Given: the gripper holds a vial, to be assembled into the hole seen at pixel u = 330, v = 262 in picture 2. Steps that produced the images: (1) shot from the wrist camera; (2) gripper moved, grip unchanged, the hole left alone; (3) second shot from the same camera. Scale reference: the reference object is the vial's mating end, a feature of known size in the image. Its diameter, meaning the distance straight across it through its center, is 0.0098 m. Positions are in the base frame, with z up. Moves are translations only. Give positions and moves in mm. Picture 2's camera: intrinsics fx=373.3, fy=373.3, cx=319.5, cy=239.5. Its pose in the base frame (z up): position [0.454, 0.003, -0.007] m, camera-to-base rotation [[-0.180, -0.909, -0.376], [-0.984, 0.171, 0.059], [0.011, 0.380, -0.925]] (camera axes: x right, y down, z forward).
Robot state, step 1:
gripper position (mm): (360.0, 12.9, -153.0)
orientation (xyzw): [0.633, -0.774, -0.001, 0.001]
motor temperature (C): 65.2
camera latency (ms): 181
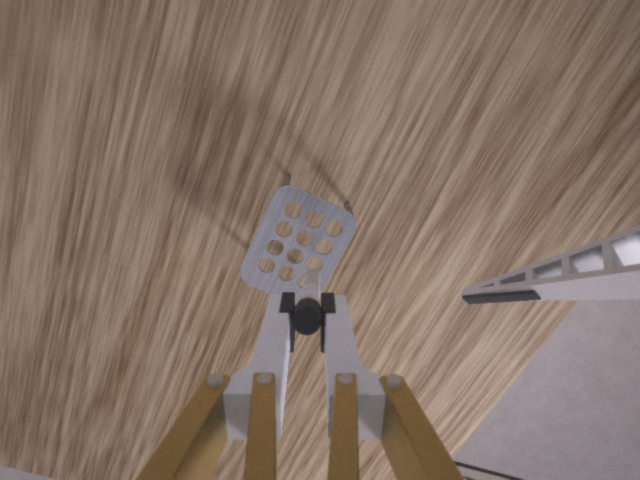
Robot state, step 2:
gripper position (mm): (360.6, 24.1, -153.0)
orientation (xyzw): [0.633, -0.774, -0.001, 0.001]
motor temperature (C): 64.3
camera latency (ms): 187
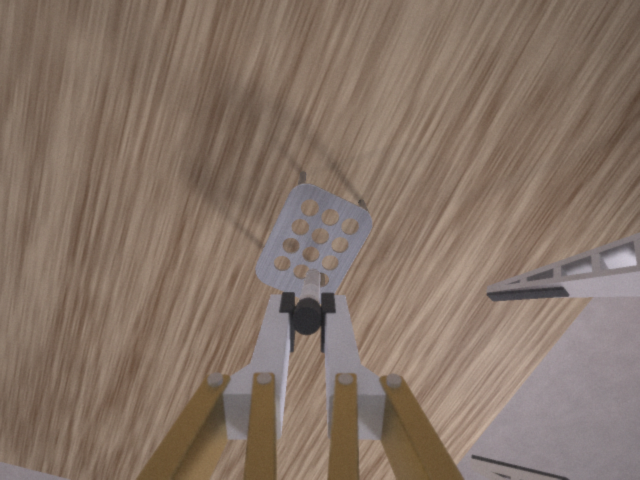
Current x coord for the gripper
360.6
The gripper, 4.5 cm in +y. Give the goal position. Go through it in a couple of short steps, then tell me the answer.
Now at (360.6, 24.1, -153.0)
Move by (0.0, 45.0, 0.0)
x: 360.6 + 0.0 = 360.6
y: 24.1 + 45.0 = 69.1
z: -153.0 + 0.0 = -153.0
=> (360.6, 69.1, -153.0)
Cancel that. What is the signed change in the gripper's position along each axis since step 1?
(0.6, 11.2, 0.0)
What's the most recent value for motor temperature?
64.3 C
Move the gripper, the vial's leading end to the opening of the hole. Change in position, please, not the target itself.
(-3.7, -11.5, -22.0)
